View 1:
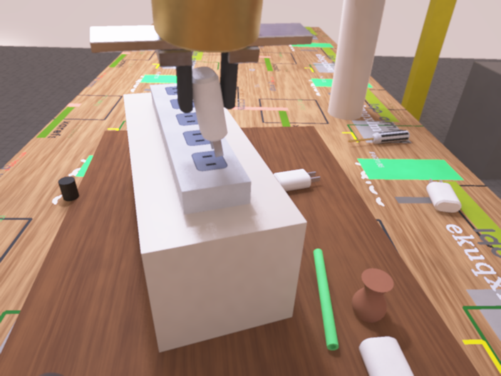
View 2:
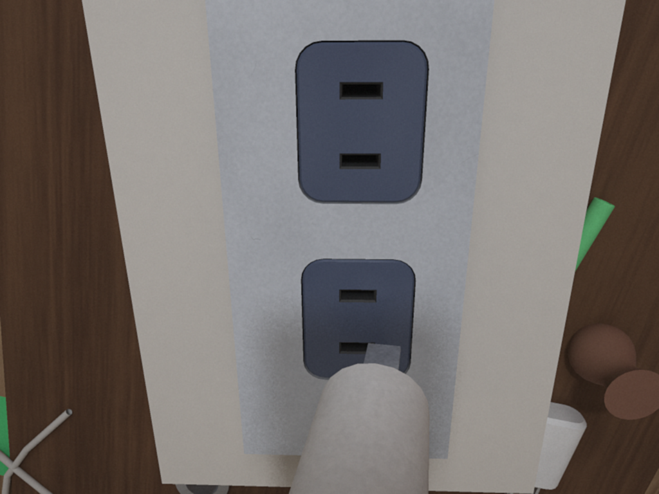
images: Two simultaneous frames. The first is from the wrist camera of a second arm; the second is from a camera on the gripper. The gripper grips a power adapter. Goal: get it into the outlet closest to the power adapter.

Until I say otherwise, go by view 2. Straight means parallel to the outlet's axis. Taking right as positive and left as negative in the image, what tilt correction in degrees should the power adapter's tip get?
-9°
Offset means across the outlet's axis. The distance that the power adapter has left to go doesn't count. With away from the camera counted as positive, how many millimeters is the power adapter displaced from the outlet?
6.6 mm
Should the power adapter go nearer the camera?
Yes
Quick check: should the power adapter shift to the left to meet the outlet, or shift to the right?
It should shift to the left.
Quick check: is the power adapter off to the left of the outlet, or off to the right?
It's off to the right.
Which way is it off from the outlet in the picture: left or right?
Right
